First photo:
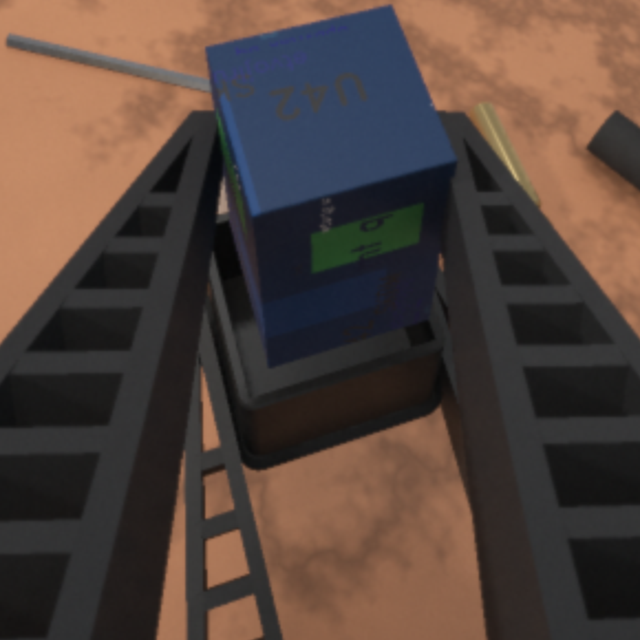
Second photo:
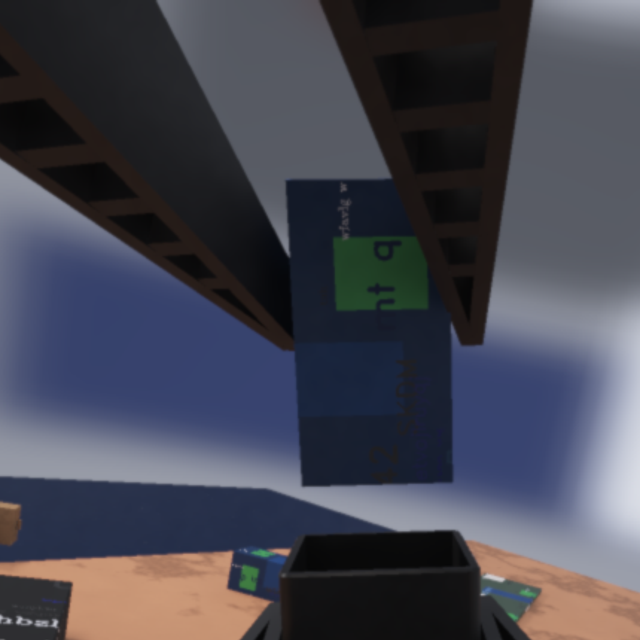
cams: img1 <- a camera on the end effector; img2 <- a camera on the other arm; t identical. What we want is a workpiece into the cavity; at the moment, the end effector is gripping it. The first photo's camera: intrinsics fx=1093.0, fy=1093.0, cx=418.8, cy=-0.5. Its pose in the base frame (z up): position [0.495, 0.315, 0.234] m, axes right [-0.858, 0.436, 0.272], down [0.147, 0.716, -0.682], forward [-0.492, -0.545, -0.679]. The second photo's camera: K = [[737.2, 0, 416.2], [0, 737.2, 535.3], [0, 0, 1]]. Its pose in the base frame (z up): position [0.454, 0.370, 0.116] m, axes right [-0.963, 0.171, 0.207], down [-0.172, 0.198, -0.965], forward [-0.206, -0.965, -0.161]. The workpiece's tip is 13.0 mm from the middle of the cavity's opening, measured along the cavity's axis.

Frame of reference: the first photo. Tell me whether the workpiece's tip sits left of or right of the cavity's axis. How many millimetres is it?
1.3 mm right

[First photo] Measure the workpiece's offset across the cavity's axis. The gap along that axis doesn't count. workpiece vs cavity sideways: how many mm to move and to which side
1.3 mm, left

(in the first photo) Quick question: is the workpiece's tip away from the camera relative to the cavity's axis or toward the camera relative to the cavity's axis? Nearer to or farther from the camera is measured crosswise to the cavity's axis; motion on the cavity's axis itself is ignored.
Toward

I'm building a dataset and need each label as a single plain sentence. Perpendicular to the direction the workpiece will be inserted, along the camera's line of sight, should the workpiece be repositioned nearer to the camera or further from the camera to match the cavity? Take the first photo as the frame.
It should be repositioned further from the camera.

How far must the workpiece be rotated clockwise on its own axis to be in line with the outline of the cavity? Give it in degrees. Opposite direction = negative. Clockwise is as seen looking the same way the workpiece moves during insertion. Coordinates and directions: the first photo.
0

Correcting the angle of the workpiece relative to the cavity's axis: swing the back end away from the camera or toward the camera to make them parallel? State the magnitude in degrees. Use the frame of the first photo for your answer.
0°

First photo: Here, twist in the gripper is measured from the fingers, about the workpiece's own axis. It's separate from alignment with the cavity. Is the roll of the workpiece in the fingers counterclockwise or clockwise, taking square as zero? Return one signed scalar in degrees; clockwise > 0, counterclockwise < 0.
-17
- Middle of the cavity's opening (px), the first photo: [318, 281]
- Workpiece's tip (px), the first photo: [327, 269]
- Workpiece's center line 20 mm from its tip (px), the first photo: [327, 197]
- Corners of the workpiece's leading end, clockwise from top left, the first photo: [229, 222], [378, 181], [428, 319], [268, 369]
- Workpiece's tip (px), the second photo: [377, 475]
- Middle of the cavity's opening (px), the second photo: [379, 549]
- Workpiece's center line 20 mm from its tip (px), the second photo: [373, 345]
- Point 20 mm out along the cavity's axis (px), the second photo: [376, 429]
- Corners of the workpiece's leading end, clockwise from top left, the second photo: [313, 469], [440, 466], [453, 482], [301, 487]
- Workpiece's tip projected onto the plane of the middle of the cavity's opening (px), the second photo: [379, 555]
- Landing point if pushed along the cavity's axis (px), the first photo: [326, 309]
